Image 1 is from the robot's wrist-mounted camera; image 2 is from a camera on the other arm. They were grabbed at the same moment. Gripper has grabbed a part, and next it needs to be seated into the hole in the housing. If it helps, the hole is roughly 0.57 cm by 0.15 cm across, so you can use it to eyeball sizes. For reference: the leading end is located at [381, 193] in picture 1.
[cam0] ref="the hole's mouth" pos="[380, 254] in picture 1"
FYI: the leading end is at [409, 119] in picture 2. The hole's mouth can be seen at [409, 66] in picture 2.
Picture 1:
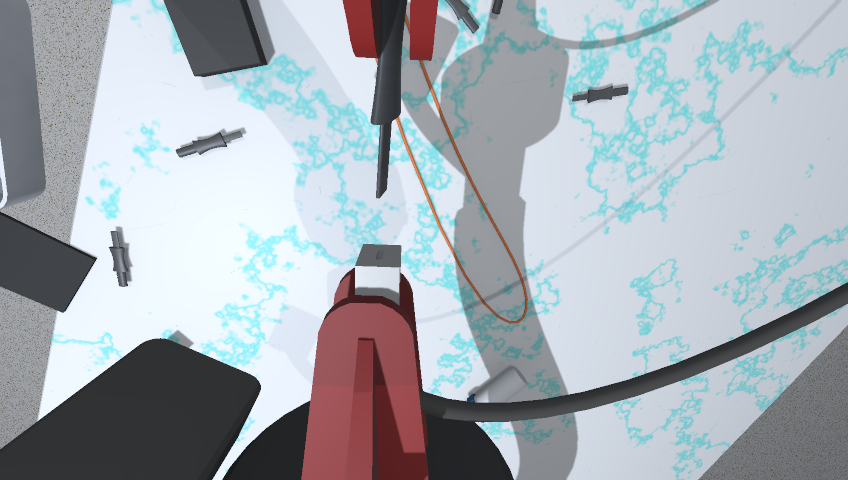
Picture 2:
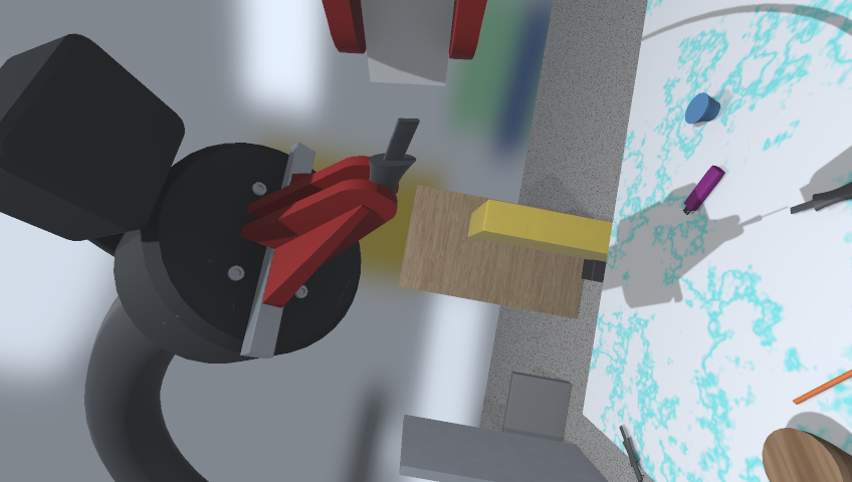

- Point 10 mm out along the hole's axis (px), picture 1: [380, 208]
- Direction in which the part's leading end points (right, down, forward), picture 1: [-0.12, 0.82, 0.56]
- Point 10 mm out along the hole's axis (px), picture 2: [409, 108]
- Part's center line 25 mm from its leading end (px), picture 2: [385, 178]
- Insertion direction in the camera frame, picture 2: [0.04, -0.43, -0.90]
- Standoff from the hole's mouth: 13.2 mm
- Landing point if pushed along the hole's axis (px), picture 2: [408, 65]
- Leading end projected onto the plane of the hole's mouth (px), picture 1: [380, 254]
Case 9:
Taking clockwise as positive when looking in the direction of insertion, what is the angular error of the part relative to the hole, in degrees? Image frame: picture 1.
15°
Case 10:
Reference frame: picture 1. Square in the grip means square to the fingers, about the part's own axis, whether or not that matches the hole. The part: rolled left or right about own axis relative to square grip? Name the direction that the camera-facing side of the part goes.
Left
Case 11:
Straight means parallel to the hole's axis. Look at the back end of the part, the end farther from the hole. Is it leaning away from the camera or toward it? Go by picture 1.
Toward it
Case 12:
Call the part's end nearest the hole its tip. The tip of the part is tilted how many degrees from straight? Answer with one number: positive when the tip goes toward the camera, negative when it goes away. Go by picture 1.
-16°
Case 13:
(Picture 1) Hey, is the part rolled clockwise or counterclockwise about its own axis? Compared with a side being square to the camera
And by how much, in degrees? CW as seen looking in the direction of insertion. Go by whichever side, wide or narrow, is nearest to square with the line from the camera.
Clockwise, 18 degrees
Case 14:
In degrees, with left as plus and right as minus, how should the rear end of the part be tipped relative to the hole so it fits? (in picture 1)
+3°
